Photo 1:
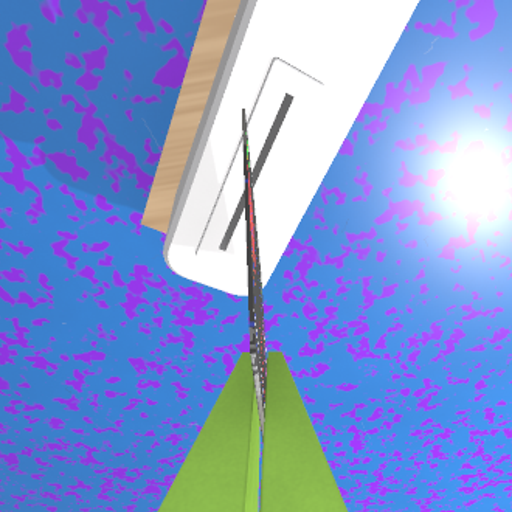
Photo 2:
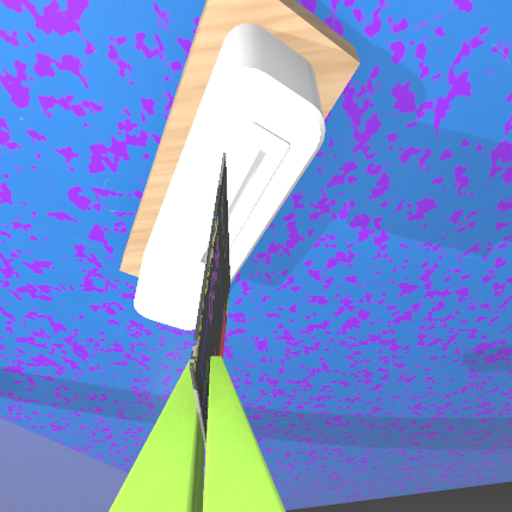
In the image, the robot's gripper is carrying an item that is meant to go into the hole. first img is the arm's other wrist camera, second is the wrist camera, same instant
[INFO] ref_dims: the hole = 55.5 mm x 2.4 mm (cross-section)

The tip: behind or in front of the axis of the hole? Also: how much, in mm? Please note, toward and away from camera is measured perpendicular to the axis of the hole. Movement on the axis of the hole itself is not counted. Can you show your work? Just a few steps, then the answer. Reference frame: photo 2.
Photo 2: tip at (227, 226), hole at (228, 214)
Photo 1: tip at (252, 202), hole at (252, 180)
Let g be the gap along the axis, d the offset away from photo 2's camera, and s the offset to the right in photo 2
s ≈ -0.3 mm
In photo 2 it looks 4.2 mm out along the axis: 0.58 g + 0.81 d = 4.2
In photo 1 it looks 6.0 mm out along the axis: 0.46 g - 0.88 d + 0.05 s = 6.0
Solving: g = 9.7 mm, d = -1.8 mm
=> in front, 1.8 mm

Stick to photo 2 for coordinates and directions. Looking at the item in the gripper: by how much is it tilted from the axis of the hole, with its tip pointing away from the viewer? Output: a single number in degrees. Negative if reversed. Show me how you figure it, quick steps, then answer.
If it were straight, the item would be seen about 37° from end-on
It's seen about 35° from end-on
Its rear end leans 37 - 35 = 2° toward the viewer, so its tip points away from the viewer
=> 2

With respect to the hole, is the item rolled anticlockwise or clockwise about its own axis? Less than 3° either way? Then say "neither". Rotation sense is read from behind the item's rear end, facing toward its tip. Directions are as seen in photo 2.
anticlockwise

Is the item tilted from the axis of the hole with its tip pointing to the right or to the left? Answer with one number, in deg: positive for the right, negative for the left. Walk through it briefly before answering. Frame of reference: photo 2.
Tip at (227, 226)
50 mm back along its center line: (215, 325)
If it were straight, that would be at (223, 329)
The difference has a component of 7.7 px to the left
At about 3.24 px/mm, that's 7.7 / 3.24 = 2.4 mm
Its rear end leans asin(2.4 / 50) = 3° that way, so its tip points to the right
=> 3

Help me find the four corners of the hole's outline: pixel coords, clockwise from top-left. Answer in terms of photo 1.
(286, 92), (294, 96), (225, 251), (218, 248)

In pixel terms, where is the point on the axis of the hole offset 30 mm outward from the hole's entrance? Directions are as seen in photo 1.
(250, 235)

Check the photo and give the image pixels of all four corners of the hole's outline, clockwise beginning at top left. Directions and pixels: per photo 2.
(259, 149), (266, 153), (204, 263), (199, 261)

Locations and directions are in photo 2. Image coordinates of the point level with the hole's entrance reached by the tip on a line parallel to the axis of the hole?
(228, 210)

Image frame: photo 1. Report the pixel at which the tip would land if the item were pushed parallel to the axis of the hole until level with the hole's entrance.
(253, 186)
